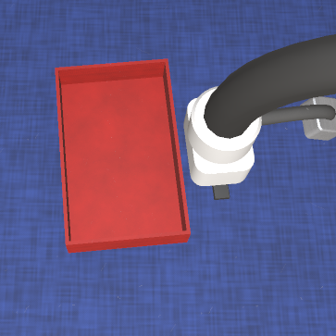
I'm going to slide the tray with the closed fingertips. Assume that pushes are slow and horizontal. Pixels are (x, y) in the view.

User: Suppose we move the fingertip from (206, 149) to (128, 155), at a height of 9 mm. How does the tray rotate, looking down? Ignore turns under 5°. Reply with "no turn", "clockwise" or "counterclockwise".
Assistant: no turn
